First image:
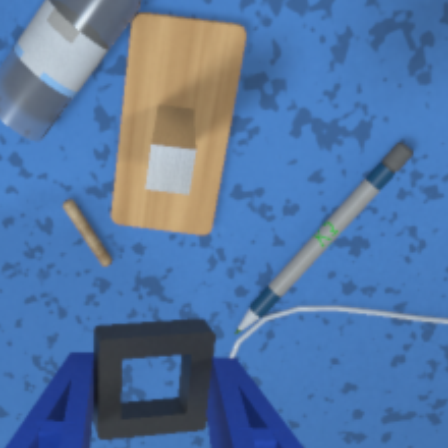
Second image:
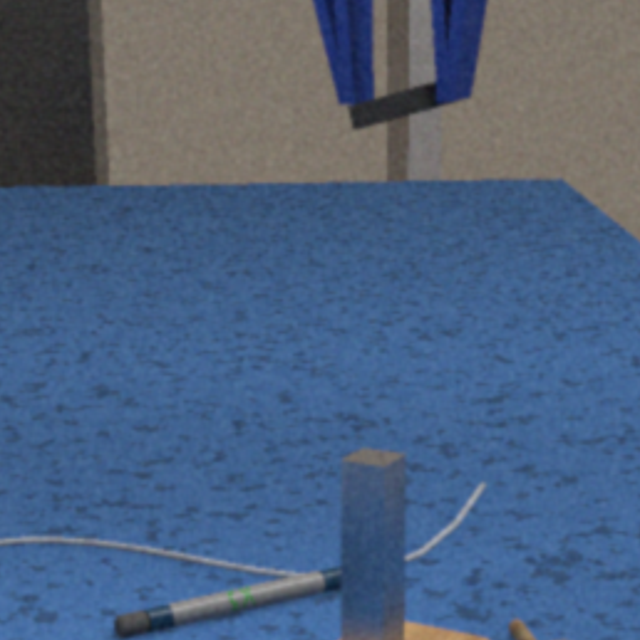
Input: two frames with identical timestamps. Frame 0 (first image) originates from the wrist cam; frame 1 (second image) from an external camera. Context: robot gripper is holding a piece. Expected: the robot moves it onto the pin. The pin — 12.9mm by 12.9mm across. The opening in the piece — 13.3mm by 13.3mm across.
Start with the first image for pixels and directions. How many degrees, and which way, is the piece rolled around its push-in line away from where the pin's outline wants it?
4.7° counterclockwise.
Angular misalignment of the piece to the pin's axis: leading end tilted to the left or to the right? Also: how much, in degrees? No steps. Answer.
left, 16.1 degrees
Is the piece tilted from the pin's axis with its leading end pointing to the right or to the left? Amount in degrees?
left, 16.1 degrees
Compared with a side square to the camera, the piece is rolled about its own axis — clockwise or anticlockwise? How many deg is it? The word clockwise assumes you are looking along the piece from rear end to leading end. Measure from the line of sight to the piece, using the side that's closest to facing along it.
clockwise, 24.9 degrees
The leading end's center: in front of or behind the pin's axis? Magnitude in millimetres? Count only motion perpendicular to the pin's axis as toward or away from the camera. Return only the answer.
behind, 17.5 mm
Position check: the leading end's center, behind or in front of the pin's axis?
behind
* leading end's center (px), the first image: (147, 371)
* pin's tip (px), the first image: (170, 170)
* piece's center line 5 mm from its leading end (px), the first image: (154, 384)
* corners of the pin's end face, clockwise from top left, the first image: (151, 144), (196, 150), (189, 194), (145, 189)
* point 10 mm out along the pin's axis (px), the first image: (169, 179)
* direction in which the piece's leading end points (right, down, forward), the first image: [-0.20, -0.50, 0.85]
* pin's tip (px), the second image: (373, 457)
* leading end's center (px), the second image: (407, 115)
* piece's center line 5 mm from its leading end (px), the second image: (402, 96)
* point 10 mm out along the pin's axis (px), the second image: (373, 420)
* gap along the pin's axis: 87.8 mm
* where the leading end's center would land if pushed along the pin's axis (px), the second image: (404, 440)
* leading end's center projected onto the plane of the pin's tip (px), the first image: (160, 228)
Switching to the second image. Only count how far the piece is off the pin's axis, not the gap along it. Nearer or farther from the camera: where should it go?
nearer
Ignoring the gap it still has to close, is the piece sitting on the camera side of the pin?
No
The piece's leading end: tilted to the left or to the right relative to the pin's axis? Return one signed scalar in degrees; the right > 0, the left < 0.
14.9
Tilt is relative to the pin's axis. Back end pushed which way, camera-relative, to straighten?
Toward the camera.
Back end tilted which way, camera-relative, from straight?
Away from the camera.
